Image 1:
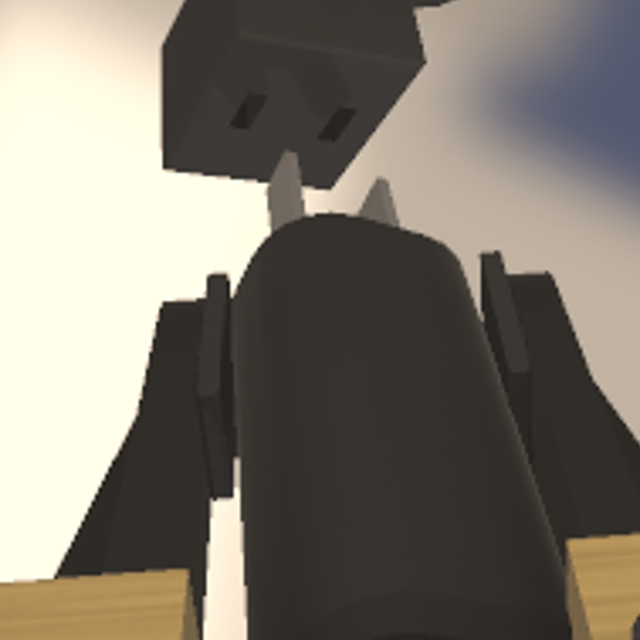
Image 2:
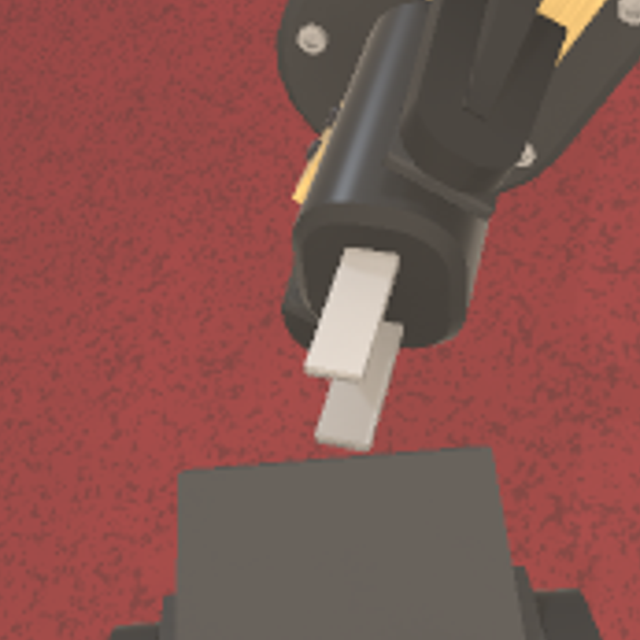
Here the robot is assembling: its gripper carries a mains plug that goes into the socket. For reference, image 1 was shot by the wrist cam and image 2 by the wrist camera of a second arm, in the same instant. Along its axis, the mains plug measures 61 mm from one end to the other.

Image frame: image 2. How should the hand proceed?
Swing the mains plug's tail end 19° left and 8° closer to the camera, pivoting on its tip. Twist it 3° counterclockwise, as seen from its tail end. Shift the mains plug 3.7 mm farther from the camera. Then guide it straight in.

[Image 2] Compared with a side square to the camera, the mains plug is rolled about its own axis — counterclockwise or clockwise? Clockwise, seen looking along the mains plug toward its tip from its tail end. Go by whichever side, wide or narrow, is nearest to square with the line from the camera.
clockwise

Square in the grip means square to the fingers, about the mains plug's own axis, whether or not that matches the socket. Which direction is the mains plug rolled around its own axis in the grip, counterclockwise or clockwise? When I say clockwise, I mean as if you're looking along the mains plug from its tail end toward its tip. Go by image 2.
clockwise
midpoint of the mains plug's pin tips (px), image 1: (326, 182)
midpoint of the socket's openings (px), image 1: (293, 118)
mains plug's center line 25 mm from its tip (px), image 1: (356, 336)
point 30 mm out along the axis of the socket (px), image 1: (319, 347)
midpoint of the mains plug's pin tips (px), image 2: (337, 412)
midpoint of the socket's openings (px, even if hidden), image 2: (346, 505)
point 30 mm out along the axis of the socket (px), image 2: (326, 270)
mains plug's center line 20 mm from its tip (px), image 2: (379, 276)
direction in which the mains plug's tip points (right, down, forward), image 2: [-0.27, 0.66, -0.70]
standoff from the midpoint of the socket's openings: 8.9 mm
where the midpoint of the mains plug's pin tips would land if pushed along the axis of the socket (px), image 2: (343, 491)
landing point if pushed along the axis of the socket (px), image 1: (318, 122)

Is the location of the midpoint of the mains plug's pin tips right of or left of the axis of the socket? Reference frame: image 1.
right

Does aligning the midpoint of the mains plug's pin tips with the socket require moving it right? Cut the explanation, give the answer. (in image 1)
no

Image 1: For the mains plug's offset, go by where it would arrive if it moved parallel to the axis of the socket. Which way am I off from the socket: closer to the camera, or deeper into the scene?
Deeper into the scene.

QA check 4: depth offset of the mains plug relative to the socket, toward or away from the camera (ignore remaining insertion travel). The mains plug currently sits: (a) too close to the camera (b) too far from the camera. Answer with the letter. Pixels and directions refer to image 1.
b
